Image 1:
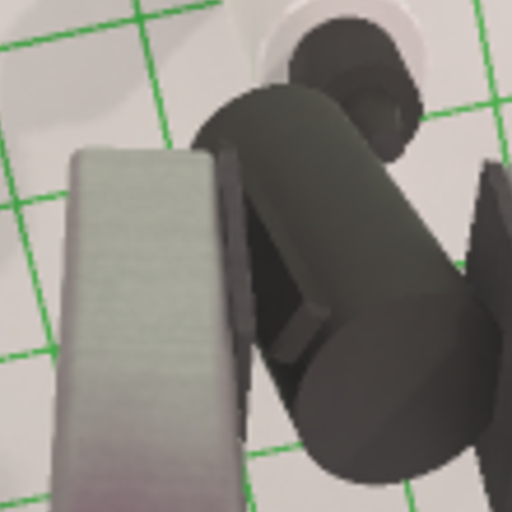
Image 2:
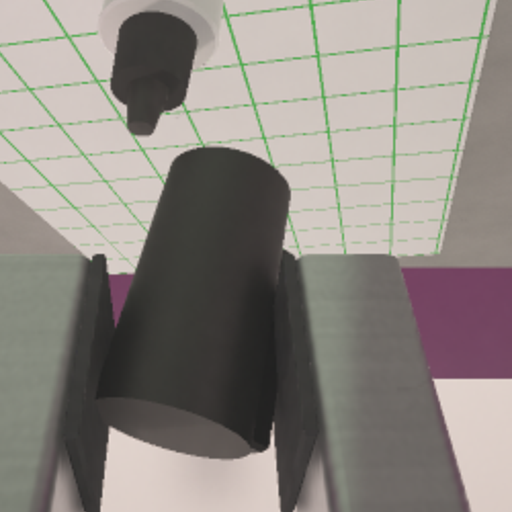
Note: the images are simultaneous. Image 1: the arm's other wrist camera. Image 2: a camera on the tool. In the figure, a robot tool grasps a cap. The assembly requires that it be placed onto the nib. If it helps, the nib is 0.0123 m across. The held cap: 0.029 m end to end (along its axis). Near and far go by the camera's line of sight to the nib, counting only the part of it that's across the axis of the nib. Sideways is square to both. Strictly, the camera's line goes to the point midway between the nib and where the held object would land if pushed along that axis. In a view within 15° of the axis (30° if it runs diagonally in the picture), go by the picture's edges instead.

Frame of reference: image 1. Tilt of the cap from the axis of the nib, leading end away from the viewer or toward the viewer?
Toward
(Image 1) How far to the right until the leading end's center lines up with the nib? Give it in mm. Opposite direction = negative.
10.6
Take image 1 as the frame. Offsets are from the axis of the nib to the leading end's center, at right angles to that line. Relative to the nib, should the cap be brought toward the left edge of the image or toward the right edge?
It should be brought toward the right edge.
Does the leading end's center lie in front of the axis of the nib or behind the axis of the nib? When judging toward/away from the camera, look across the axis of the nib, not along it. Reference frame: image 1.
In front
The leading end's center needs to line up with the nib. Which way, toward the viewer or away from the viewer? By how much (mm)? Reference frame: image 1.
Away, 7.3 mm
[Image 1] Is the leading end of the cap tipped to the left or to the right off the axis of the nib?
Left
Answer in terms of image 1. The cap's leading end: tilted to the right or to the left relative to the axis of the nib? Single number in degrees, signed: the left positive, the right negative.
6
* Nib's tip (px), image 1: x=387, y=146
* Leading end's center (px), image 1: x=269, y=162
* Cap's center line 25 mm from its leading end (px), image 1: x=382, y=353
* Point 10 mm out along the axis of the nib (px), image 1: x=418, y=203
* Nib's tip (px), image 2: x=140, y=129
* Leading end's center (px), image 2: x=229, y=183
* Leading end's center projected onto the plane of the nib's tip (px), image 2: x=232, y=144
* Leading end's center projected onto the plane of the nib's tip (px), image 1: x=257, y=130
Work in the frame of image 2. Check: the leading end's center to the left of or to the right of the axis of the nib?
Right
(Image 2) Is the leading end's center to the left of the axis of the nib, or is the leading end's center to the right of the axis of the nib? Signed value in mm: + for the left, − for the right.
-12.8
